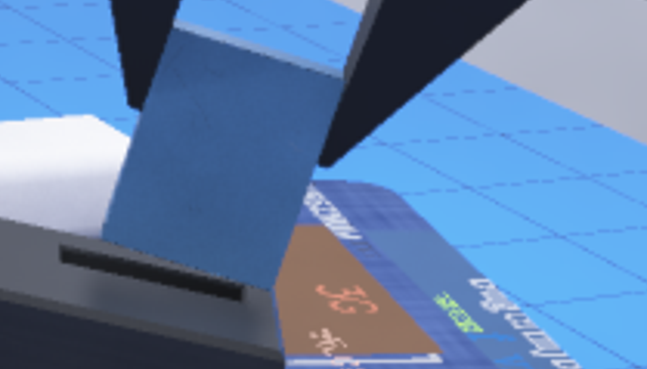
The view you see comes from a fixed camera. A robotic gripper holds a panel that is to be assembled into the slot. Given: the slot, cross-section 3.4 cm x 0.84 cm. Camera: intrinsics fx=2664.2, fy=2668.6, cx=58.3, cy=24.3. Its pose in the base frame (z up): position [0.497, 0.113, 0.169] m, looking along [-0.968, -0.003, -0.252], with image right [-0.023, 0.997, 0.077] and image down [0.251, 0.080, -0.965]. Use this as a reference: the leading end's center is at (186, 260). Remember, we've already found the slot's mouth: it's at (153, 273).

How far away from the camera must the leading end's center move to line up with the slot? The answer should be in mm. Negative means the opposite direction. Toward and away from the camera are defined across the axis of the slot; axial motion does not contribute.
-1.1
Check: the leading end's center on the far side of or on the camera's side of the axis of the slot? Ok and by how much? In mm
Far side, 1.1 mm
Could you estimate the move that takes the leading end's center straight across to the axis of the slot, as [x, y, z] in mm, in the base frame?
[0.6, -5.2, 0.8]
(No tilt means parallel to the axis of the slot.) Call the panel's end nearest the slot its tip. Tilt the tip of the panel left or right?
Right
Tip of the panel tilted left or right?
Left
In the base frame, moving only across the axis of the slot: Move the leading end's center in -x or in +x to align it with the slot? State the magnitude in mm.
+x, 0.6 mm
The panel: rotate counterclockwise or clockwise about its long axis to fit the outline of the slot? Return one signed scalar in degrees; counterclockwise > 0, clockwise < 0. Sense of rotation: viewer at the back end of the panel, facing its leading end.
1.0
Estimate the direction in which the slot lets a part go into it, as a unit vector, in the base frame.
[0.00, -0.14, -0.99]
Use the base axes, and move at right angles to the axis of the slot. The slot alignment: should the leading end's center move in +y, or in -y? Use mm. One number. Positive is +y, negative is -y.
-5.2
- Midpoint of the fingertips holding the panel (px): (228, 131)
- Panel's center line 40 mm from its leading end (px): (254, 57)
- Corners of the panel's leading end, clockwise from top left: (101, 227), (270, 279), (271, 292), (100, 240)
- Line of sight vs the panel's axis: 71.9 degrees
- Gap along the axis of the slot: 3.7 mm
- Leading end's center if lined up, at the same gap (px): (158, 254)
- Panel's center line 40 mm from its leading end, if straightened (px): (237, 53)
